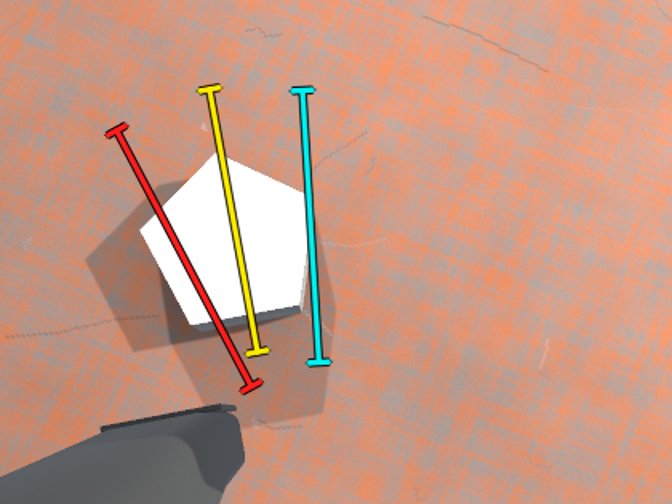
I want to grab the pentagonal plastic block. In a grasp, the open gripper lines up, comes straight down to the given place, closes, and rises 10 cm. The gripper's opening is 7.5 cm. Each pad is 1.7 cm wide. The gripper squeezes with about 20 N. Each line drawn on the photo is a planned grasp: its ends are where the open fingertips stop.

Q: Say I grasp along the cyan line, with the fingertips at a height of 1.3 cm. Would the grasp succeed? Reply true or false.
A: true
